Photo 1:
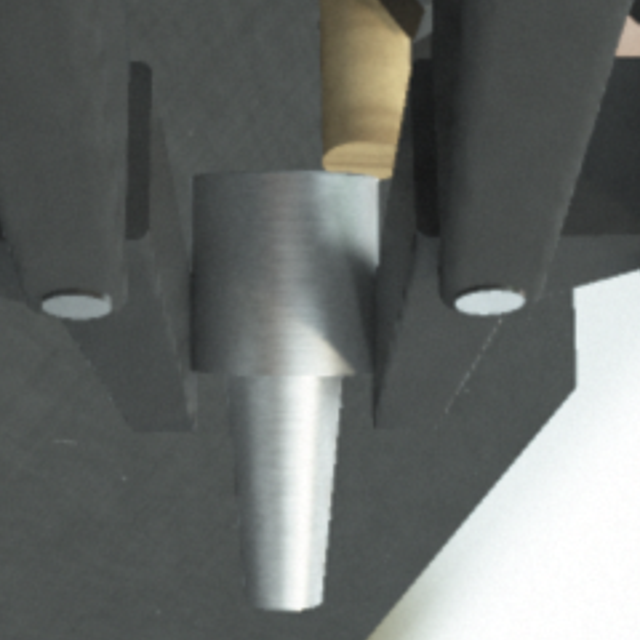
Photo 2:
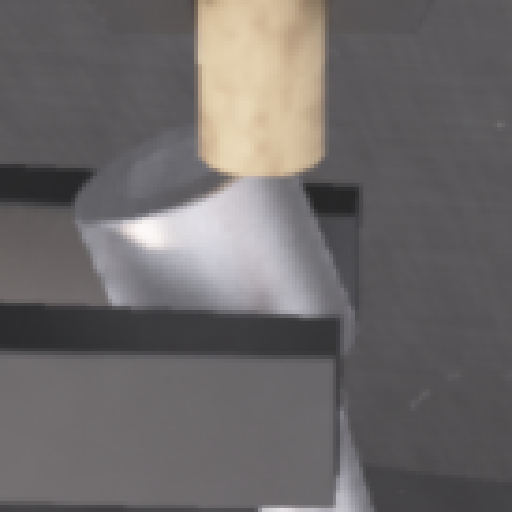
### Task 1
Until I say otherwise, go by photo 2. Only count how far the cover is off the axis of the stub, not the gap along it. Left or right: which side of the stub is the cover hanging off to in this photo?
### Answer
left
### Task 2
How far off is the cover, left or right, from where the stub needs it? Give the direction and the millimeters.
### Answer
6.7 mm left
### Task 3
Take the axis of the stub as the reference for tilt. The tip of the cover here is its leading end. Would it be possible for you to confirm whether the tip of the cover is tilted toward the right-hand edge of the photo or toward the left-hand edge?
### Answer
It is tilted toward the left-hand edge.
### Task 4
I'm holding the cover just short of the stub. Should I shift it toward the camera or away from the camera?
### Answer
I should shift it toward the camera.
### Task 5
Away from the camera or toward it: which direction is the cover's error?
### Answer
Away from the camera.
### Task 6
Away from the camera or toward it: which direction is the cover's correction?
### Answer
Toward the camera.
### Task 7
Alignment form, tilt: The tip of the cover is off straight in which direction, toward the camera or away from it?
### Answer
The tip is off straight by 2° away from the camera.
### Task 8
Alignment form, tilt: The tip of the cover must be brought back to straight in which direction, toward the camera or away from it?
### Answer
The tip must be brought back 2° toward the camera.
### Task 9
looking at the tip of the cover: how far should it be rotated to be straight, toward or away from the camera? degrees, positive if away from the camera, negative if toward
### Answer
-2°
